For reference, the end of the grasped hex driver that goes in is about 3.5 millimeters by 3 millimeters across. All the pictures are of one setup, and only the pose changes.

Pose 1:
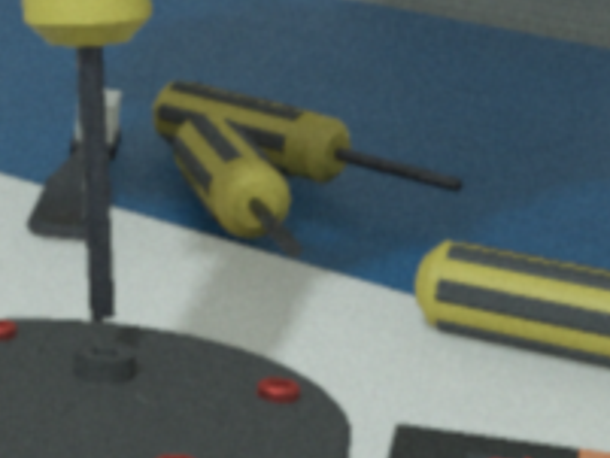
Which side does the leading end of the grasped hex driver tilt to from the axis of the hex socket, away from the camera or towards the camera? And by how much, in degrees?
3° towards

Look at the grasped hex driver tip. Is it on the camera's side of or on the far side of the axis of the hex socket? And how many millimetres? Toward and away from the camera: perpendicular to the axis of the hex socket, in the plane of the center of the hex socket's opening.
1.5 mm to the far side

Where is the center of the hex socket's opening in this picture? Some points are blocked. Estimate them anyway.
[105, 350]

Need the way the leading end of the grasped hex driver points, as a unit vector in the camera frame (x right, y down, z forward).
[0.05, 0.99, 0.13]

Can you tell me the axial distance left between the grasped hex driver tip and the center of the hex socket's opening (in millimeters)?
3.8

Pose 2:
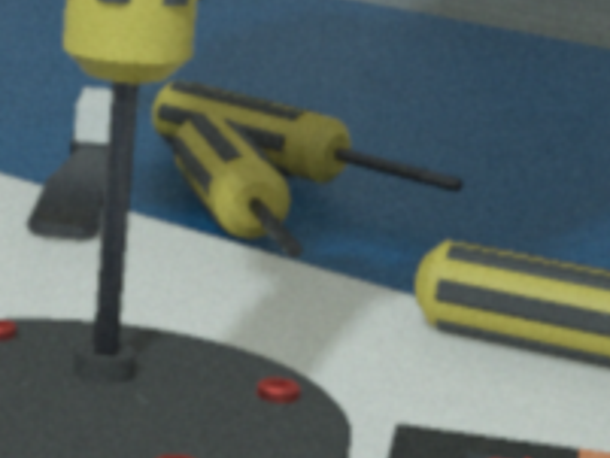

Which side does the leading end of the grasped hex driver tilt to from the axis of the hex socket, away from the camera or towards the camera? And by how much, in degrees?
0°

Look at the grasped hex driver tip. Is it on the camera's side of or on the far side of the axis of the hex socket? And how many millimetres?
0.0 mm

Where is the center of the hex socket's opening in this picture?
[105, 350]

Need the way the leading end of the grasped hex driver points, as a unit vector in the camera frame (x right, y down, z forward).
[-0.07, 0.98, 0.19]

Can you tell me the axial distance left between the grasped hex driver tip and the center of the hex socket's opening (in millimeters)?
0.1

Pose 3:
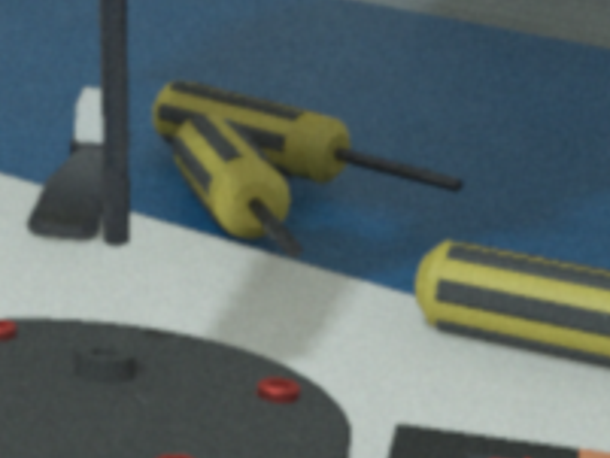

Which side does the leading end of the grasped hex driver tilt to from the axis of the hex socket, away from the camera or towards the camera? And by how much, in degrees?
1° away

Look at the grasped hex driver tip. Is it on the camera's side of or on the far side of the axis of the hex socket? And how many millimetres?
1.1 mm to the camera's side

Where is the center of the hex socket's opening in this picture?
[105, 350]

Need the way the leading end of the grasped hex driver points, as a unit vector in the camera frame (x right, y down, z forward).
[0.01, 0.98, 0.20]

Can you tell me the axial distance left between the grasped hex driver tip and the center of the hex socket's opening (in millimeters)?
14.3

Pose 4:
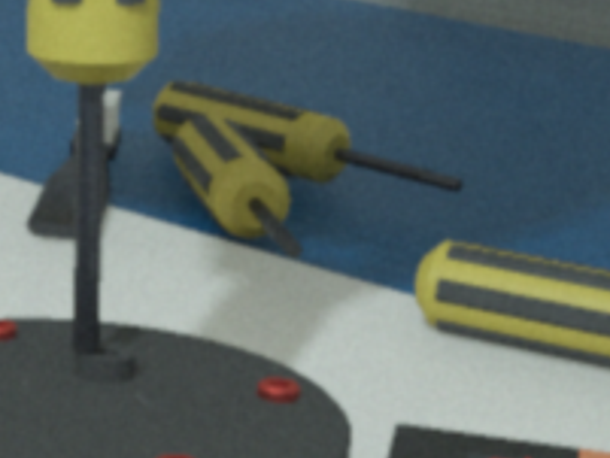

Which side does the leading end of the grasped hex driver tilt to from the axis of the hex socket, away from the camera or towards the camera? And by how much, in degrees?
1° away

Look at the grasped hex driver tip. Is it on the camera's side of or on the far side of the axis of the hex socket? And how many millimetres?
1.3 mm to the camera's side

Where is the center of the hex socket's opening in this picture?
[105, 350]

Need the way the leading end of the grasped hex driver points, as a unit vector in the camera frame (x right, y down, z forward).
[-0.03, 0.98, 0.20]

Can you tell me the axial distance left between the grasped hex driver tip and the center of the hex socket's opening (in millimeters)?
0.2

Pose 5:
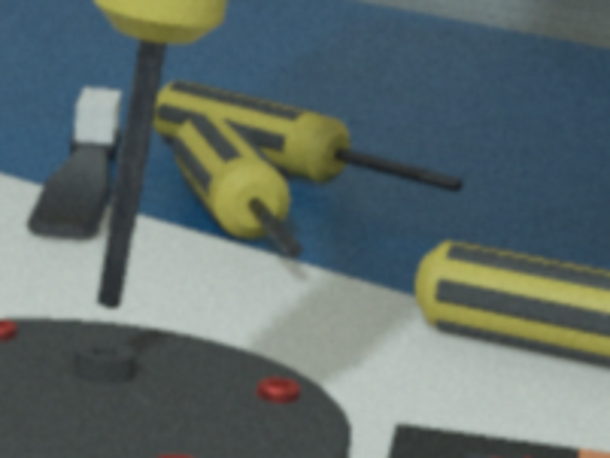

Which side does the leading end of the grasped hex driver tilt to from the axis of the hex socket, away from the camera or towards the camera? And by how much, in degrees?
2° away

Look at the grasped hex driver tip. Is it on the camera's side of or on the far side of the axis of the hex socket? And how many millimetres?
0.0 mm

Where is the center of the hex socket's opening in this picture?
[105, 350]

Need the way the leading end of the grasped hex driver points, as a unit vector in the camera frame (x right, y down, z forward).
[-0.16, 0.96, 0.22]

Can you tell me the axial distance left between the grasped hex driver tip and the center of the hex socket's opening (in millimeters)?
6.0

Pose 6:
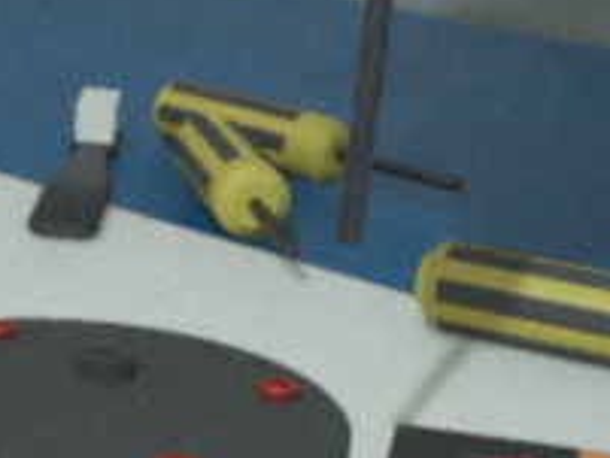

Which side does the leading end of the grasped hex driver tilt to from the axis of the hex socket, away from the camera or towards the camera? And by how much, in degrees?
3° towards

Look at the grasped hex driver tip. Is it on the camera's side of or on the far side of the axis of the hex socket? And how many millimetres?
15.4 mm to the far side

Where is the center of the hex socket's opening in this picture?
[105, 350]

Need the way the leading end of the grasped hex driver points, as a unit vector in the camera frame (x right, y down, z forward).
[-0.11, 0.99, 0.13]

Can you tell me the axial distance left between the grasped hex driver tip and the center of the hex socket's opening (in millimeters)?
12.8

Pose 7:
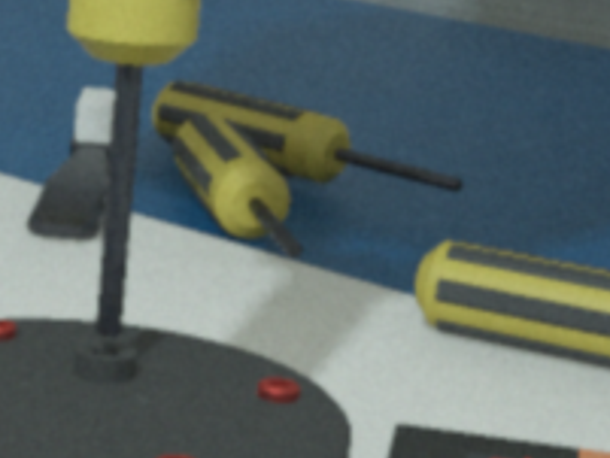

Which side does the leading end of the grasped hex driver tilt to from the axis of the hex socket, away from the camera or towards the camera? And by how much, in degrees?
0°

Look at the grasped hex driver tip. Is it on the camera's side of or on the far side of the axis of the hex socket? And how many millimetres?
1.1 mm to the camera's side

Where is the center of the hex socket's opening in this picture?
[105, 350]

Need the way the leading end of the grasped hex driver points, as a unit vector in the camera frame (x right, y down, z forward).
[-0.08, 0.98, 0.18]

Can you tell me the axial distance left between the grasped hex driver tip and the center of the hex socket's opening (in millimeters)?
2.5

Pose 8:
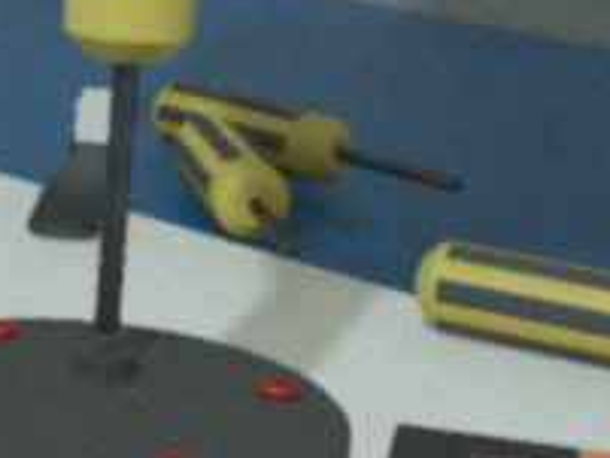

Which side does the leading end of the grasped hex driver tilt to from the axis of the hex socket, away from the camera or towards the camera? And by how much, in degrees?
0°

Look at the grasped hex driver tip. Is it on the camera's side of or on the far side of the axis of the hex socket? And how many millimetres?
0.0 mm

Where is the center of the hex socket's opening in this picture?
[105, 350]

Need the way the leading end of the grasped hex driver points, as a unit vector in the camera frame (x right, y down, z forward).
[-0.07, 0.98, 0.19]

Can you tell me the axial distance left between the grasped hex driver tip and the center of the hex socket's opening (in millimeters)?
2.6
